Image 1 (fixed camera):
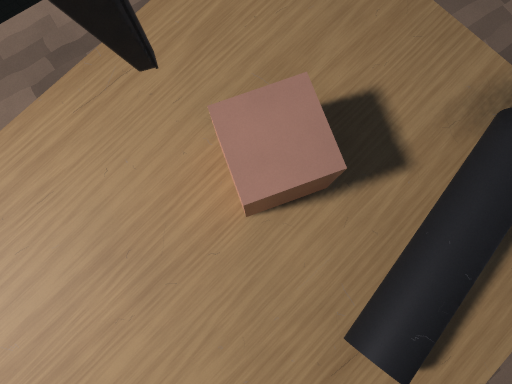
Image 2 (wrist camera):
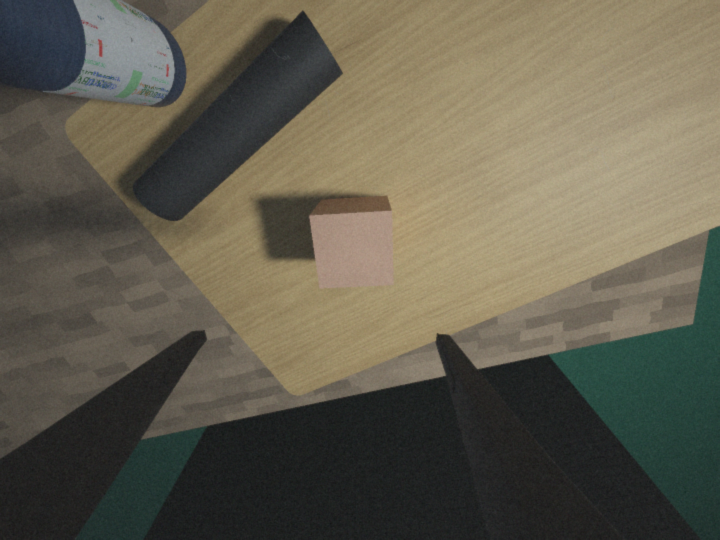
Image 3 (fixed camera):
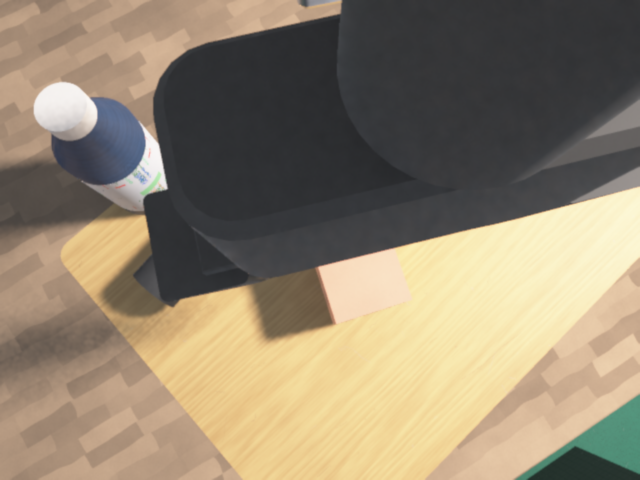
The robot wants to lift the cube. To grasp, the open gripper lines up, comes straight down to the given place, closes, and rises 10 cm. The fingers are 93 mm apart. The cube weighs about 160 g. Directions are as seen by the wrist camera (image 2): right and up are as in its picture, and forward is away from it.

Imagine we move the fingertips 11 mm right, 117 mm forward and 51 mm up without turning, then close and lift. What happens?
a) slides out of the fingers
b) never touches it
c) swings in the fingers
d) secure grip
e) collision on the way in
d
